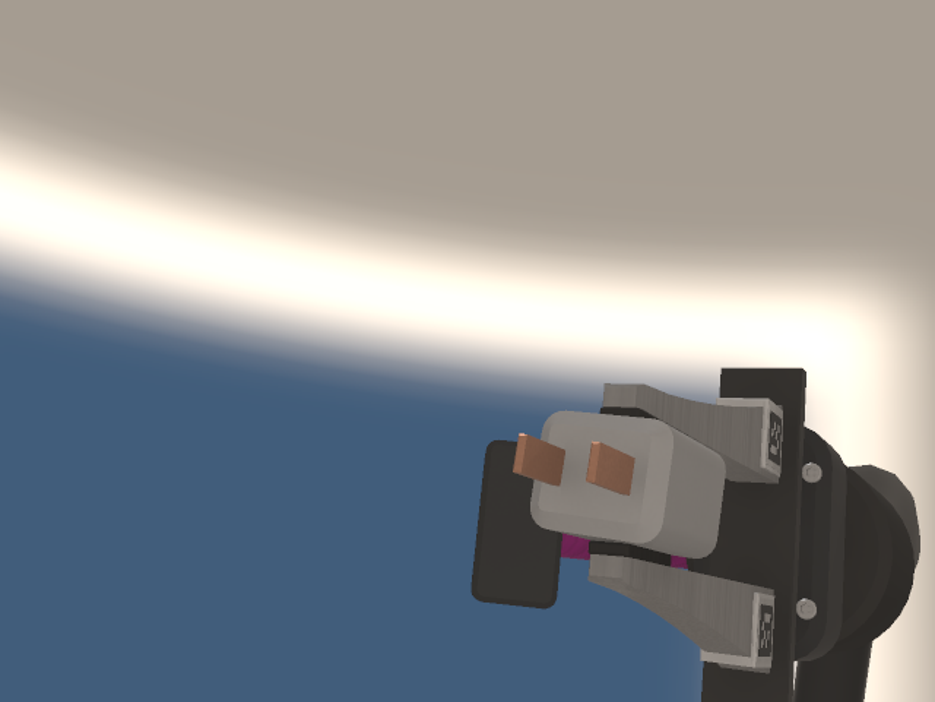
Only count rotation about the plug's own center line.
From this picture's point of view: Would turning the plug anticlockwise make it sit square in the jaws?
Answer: yes
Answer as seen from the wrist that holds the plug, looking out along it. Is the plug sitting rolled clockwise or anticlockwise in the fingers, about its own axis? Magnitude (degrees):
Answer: anticlockwise, 4.0°
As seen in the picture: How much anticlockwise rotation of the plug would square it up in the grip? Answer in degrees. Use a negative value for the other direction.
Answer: 4.0
